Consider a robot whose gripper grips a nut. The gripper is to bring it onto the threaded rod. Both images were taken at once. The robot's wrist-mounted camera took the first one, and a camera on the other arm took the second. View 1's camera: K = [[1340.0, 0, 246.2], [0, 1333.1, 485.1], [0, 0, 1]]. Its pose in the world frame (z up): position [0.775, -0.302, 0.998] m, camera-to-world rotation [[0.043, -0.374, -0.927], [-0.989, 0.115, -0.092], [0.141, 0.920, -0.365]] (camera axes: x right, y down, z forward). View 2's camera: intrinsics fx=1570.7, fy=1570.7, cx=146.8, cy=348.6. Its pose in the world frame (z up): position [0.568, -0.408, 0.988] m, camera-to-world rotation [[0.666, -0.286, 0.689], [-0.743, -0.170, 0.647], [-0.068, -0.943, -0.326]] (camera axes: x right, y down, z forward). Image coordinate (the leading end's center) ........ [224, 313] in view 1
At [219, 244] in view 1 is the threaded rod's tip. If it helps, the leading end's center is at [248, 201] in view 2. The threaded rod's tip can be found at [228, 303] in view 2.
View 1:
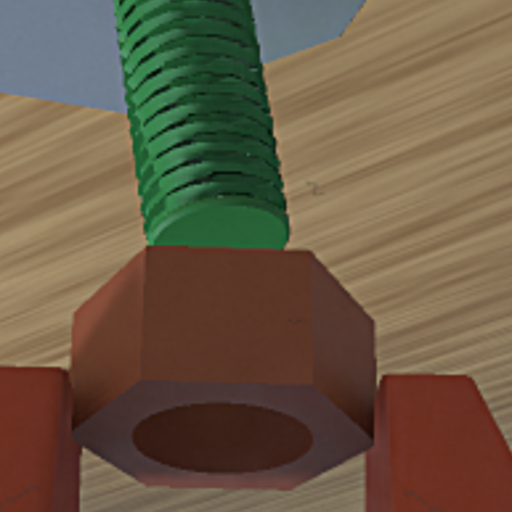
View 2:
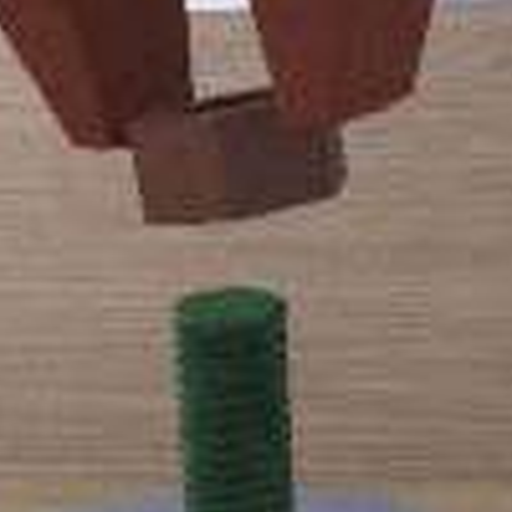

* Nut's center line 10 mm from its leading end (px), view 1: [222, 437]
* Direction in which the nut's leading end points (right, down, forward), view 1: [0.01, -0.93, 0.36]
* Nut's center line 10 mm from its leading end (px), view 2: [231, 103]
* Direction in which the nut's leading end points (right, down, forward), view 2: [0.19, 0.95, 0.24]
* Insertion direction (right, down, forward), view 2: [0.07, 0.94, 0.33]
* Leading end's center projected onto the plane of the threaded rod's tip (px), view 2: [252, 288]
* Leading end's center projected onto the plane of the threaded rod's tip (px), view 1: [208, 208]
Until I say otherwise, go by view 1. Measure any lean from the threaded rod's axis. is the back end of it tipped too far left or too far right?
left
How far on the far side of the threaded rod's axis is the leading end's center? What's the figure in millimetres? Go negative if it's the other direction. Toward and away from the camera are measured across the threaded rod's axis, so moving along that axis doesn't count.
-5.3
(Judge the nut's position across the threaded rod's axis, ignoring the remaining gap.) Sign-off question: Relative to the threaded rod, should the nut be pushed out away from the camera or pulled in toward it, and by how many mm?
Out away from the camera, 5.3 mm
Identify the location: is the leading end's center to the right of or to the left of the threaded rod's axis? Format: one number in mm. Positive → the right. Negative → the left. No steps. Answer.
-0.4
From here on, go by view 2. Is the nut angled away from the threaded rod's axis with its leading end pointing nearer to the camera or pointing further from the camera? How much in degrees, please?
5° nearer
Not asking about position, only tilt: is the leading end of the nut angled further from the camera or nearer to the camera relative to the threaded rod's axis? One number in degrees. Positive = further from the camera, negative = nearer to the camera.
-5
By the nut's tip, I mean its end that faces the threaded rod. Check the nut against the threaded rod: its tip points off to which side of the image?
Right
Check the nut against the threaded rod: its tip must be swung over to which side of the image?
Left
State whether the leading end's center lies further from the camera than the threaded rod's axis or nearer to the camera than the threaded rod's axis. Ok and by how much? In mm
4.7 mm further
